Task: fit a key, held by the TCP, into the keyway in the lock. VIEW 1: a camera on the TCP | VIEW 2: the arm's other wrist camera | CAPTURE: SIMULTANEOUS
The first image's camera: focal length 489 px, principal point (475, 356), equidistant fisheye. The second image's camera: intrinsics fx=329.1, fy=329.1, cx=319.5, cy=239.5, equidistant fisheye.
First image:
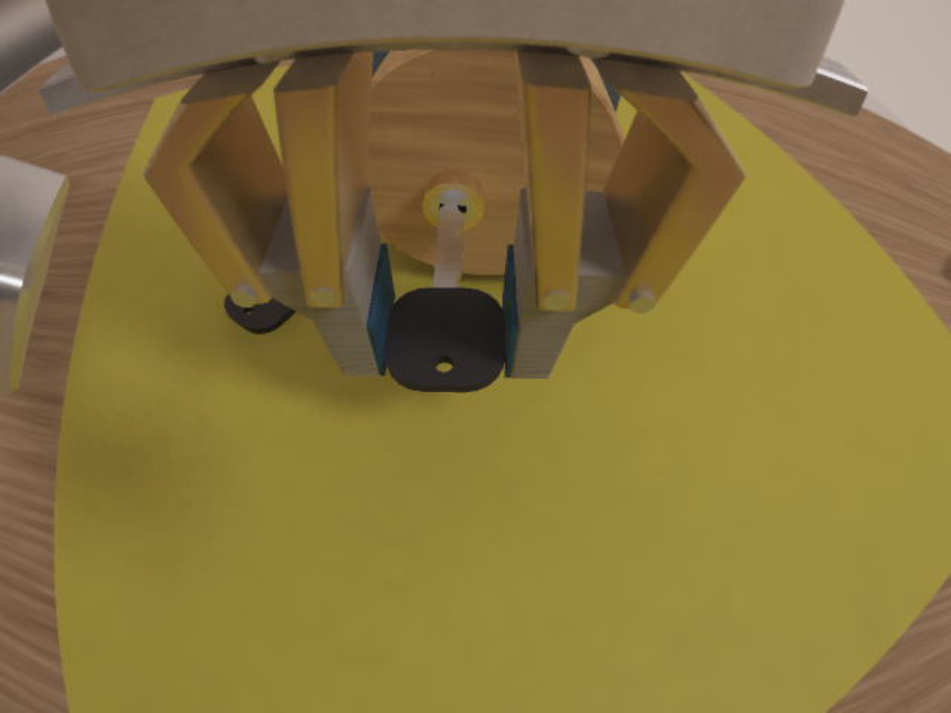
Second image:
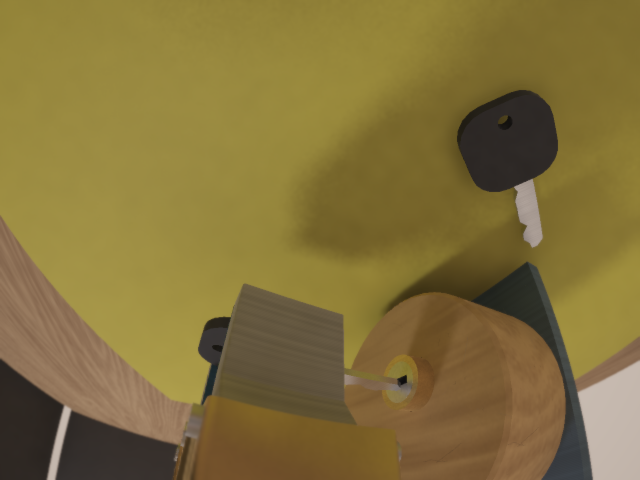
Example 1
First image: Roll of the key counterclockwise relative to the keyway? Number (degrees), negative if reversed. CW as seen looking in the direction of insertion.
3
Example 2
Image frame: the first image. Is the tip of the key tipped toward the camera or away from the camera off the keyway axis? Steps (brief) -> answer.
Tip at (453, 204)
50 mm back along its center line: (444, 354)
If it were straight, that would be at (431, 345)
The difference has a component of 6.9 px away from the camera
At about 2.75 px/mm, that's 6.9 / 2.75 = 2.5 mm
Its rear end leans asin(2.5 / 50) = 3° that way, so its tip points toward the camera
So: toward
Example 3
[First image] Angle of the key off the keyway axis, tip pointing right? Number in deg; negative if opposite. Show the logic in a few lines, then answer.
Tip at (453, 204)
50 mm back along its center line: (444, 354)
If it were straight, that would be at (431, 345)
The difference has a component of 14.7 px right
At about 4.66 px/mm, that's 14.7 / 4.66 = 3.2 mm
Its rear end leans asin(3.2 / 50) = 4° that way, so its tip points left
So: -4
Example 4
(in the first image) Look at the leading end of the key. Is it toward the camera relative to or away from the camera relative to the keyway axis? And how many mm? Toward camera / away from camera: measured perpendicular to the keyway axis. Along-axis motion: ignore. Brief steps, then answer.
The first image: tip at (453, 204), keyway at (453, 208)
The second image: tip at (398, 386), keyway at (398, 382)
Let g be the gap along the axis, d the offset away from the first image's camera, and s the offset to the right in the first image
s ≈ -0.2 mm
In the first image it looks -1.1 mm out along the axis: 0.61 g + 0.8 d = -1.1
In the second image it looks 1.5 mm across the axis (down is positive): -0.96 d + 0.29 s = 1.5
Solving: g = 0.3 mm, d = -1.6 mm
So: 1.6 mm toward
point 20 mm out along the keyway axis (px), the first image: (445, 255)
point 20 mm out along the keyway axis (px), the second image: (342, 372)
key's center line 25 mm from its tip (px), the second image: (323, 371)
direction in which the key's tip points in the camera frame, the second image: [0.91, 0.34, 0.24]
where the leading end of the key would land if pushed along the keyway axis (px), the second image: (399, 387)
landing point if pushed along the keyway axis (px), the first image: (453, 203)
